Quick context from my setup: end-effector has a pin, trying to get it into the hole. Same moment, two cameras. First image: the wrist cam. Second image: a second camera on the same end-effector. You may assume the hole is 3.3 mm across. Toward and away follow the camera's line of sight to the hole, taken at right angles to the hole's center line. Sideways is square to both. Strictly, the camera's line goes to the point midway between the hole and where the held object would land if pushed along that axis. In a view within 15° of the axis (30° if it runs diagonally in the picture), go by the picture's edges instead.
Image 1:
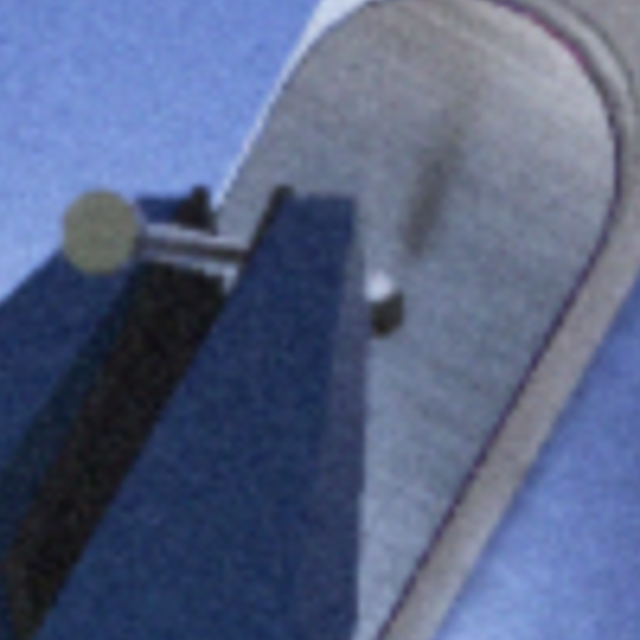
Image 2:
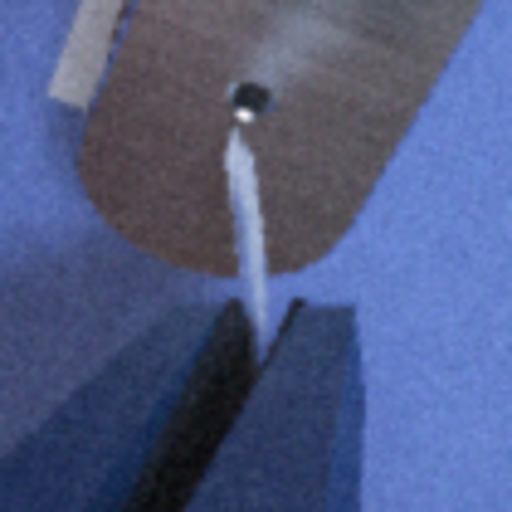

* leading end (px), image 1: [392, 289]
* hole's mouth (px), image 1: [375, 309]
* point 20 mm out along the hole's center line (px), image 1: [305, 376]
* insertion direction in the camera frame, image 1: [0.01, -0.19, 0.98]
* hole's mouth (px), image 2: [251, 101]
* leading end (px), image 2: [235, 127]
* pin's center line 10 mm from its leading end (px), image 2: [249, 239]
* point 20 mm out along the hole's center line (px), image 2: [203, 295]
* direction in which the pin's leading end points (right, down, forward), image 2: [-0.21, -0.89, 0.40]
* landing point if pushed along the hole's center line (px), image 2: [238, 116]
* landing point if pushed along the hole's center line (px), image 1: [396, 286]
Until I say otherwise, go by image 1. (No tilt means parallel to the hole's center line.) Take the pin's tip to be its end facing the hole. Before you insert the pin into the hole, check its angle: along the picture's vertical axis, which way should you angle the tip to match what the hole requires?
Up
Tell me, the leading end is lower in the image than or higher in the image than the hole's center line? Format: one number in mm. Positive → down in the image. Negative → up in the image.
-1.5
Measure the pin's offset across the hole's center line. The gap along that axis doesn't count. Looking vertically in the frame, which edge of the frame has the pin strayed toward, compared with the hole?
The top edge
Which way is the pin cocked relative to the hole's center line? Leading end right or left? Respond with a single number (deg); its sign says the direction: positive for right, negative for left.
12
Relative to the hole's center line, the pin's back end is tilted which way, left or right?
left
